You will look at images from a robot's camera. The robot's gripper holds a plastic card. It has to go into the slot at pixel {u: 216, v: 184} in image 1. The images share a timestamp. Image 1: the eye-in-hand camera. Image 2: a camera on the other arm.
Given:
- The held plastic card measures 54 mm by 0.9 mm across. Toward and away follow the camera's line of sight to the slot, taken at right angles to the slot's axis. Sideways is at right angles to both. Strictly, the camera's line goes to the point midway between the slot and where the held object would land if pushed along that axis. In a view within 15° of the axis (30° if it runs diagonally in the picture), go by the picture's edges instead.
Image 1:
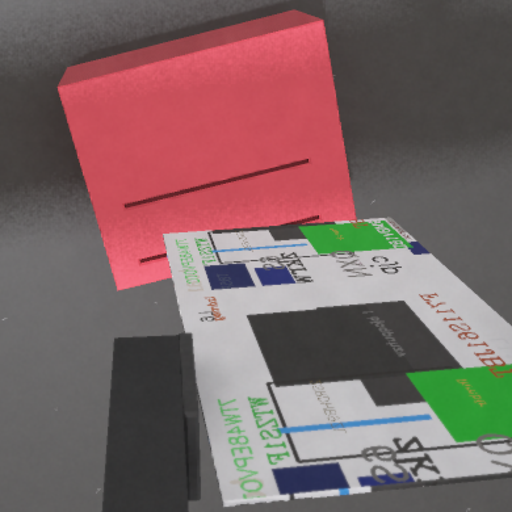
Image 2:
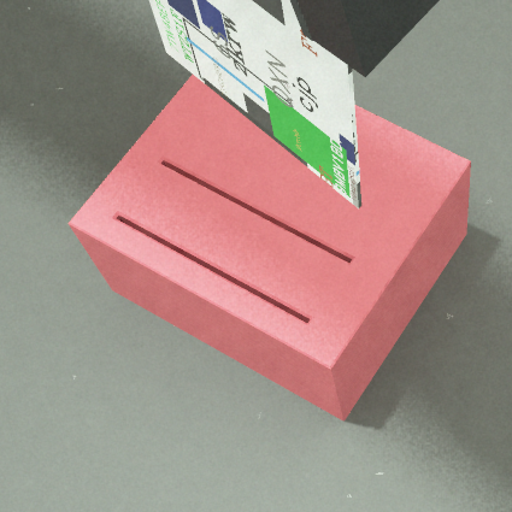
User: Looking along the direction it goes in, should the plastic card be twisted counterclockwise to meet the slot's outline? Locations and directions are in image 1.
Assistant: Yes.
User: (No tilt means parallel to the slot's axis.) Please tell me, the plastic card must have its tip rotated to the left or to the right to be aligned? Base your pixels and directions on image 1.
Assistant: To the right.
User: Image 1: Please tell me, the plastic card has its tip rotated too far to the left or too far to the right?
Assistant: Too far to the left.
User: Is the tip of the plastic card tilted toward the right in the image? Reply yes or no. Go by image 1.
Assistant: no
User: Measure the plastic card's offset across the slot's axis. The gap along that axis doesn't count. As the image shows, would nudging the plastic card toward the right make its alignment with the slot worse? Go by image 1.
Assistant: Yes
